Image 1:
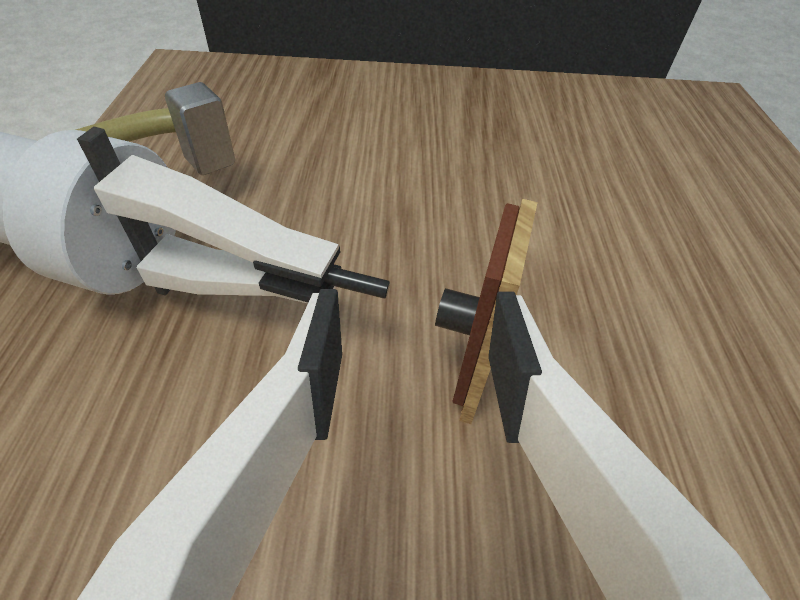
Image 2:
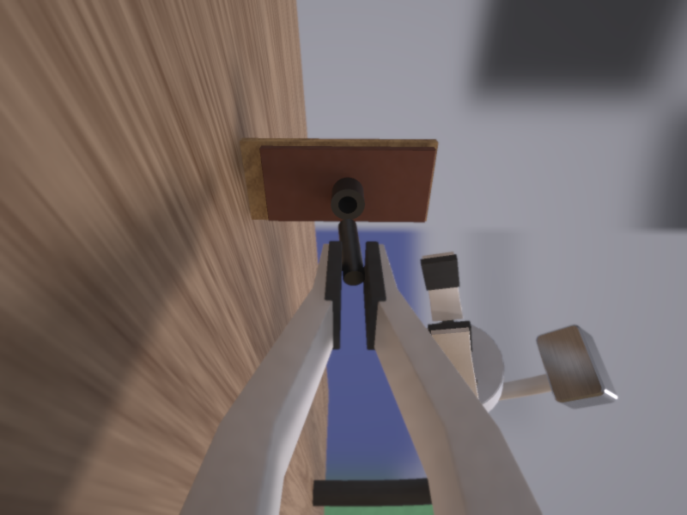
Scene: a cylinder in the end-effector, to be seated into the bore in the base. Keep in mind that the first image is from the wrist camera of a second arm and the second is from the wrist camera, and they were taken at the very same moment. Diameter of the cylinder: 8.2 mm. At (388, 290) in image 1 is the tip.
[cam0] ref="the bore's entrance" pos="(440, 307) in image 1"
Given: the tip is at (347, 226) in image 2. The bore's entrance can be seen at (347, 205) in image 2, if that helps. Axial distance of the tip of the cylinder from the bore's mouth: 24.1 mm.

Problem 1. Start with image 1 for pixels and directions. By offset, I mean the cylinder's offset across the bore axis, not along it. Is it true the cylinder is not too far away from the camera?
No
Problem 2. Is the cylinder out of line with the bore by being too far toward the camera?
No
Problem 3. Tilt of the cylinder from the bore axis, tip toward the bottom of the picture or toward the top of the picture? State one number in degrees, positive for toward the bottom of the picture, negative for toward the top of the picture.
-1
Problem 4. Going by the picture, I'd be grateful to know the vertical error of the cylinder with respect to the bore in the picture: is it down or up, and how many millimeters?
Up, 1 mm
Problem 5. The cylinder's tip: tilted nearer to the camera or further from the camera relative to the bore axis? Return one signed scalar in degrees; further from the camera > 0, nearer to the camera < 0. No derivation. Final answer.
7
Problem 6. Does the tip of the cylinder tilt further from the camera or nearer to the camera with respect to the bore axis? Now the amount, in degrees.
Further, 7°
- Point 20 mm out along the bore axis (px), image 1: (395, 294)
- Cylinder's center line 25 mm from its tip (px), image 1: (333, 276)
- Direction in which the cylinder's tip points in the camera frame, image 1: [0.97, 0.24, -0.05]
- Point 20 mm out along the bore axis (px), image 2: (347, 225)
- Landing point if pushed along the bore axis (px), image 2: (347, 201)
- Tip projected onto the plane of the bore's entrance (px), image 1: (441, 304)
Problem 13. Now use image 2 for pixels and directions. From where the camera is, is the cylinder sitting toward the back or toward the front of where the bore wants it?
front
